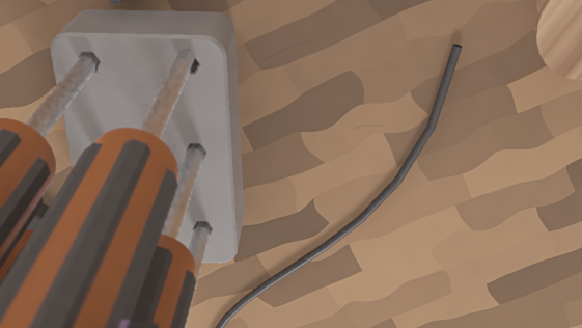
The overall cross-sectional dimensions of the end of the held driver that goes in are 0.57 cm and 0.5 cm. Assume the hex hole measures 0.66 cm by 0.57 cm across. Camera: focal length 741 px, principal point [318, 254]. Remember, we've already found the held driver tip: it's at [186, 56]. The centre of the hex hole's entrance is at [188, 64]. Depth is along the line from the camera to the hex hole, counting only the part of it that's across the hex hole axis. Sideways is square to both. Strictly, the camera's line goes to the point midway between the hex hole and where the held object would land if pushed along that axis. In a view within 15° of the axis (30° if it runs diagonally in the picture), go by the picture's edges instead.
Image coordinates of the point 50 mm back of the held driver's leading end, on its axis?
[153, 126]

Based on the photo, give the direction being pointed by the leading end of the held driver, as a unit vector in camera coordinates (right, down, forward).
[0.02, -0.57, 0.82]

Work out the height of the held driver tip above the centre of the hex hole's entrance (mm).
0.2 mm

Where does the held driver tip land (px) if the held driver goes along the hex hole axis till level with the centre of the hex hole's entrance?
[186, 56]

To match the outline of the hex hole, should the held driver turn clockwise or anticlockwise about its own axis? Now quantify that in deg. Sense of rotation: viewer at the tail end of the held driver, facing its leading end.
0.0°

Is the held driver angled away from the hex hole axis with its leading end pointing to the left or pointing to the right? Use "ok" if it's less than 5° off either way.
ok

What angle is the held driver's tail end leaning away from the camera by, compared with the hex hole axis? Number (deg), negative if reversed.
+0.6

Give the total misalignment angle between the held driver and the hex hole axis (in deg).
0.7°
